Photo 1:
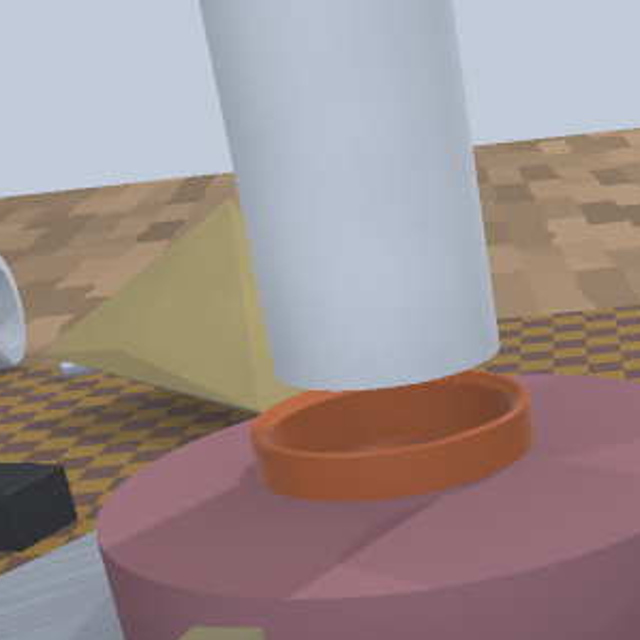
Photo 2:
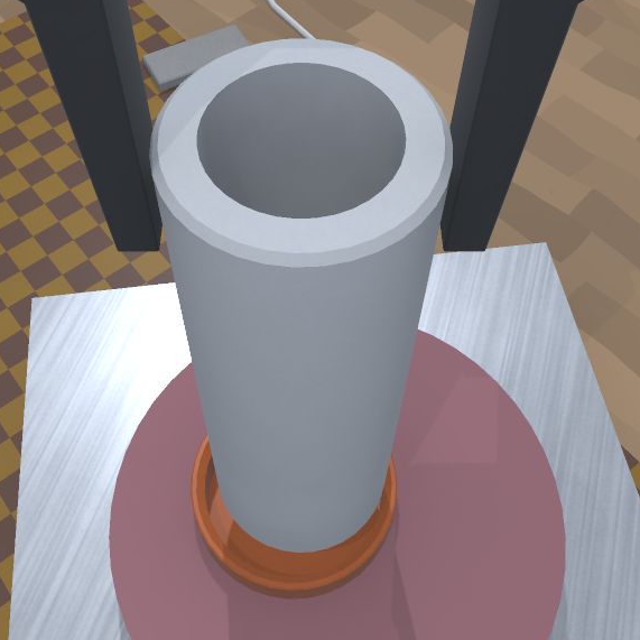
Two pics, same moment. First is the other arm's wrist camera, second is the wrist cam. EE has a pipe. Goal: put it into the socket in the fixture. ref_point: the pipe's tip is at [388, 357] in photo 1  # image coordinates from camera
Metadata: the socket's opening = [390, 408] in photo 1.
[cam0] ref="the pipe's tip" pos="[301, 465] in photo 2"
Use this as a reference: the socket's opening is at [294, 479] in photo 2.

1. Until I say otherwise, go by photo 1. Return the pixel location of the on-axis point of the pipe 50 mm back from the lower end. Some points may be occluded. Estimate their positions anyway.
[338, 61]
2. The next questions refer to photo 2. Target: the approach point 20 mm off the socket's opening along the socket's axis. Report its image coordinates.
[293, 448]
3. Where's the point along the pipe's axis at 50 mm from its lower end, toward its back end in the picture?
[301, 367]
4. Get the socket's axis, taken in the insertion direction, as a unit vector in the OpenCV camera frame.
[0.00, 0.61, 0.79]
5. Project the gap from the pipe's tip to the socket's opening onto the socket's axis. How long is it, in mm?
9.6 mm
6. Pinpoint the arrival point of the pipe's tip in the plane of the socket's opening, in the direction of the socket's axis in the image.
[301, 479]
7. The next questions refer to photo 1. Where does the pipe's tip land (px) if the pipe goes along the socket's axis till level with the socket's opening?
[397, 409]
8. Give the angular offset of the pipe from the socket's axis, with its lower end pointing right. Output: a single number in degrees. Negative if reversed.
-0.1
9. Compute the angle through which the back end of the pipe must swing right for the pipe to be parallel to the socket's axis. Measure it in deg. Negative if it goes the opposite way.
-0.1
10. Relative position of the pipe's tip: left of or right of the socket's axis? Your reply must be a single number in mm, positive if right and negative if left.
1.2
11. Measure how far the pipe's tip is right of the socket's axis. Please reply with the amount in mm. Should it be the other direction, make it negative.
1.2
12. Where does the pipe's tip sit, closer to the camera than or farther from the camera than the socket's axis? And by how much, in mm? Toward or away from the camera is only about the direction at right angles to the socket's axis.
closer, 1.3 mm
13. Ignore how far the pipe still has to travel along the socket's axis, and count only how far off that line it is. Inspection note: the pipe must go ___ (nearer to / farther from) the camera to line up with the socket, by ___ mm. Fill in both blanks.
Farther from, 1.3 mm
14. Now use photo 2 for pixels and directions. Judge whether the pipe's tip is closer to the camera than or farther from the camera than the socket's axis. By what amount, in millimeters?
0.0 mm
